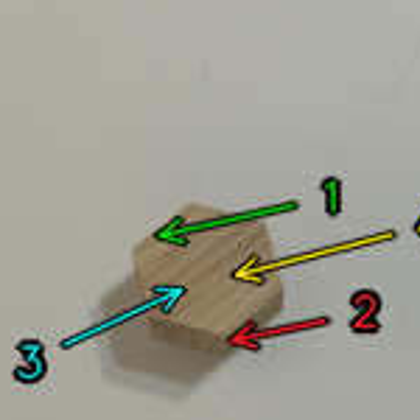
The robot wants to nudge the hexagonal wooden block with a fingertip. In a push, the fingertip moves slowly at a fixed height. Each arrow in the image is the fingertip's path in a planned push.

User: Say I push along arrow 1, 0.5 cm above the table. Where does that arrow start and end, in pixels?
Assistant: From [294, 205] to [160, 235]

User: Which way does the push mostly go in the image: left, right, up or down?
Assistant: left

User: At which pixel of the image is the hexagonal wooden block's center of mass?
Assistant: [208, 279]

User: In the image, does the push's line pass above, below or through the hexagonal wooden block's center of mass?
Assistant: Above it

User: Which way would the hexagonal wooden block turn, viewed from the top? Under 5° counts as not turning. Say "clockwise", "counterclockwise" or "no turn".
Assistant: counterclockwise
